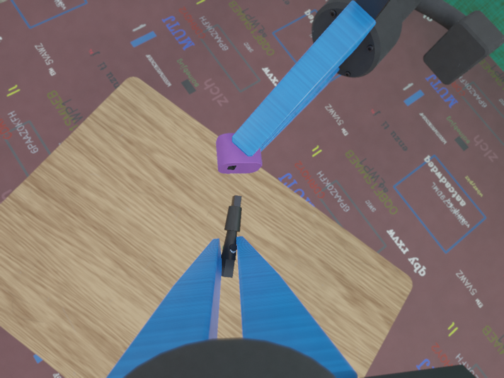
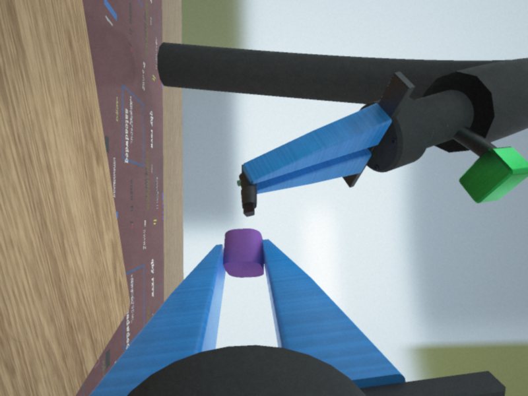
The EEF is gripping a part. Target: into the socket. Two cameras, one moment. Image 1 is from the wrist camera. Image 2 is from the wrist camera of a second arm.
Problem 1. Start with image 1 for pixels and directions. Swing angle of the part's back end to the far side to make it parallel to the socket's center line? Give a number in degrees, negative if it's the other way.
-2

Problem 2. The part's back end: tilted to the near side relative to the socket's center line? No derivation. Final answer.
No

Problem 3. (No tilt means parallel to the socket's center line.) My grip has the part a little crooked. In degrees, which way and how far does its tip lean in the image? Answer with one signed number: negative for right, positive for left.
-13°

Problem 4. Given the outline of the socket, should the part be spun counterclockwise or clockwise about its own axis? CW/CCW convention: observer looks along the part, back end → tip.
Counterclockwise
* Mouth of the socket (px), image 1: (231, 167)
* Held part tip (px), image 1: (236, 196)
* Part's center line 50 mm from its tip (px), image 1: (226, 273)
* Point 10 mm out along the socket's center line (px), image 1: (232, 182)
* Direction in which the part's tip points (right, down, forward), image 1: [0.12, -0.97, 0.20]
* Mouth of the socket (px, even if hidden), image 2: (249, 242)
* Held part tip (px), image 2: (249, 214)
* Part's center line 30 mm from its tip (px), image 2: (248, 184)
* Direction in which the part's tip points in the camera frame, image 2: [0.05, 0.73, -0.68]
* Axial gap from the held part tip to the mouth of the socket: 20 mm
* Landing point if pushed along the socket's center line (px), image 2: (249, 241)
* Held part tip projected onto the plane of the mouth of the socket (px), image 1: (234, 167)

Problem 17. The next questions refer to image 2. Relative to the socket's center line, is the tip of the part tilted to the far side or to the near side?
Near side
